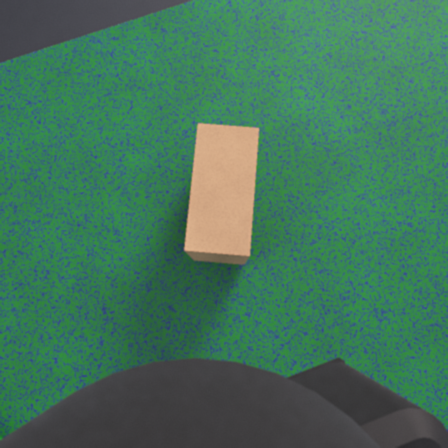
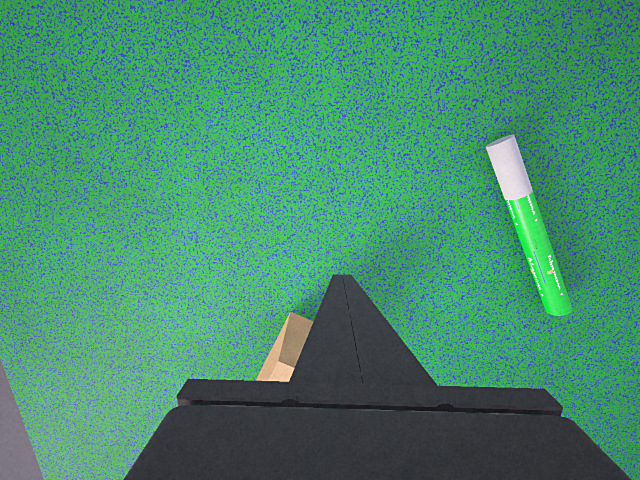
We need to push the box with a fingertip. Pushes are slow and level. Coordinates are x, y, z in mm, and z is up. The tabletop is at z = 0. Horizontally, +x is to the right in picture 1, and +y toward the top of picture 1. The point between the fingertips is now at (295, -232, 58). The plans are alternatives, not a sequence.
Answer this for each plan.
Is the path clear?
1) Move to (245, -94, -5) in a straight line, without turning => No.
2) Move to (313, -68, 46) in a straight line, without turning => No.
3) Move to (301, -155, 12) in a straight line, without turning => No.
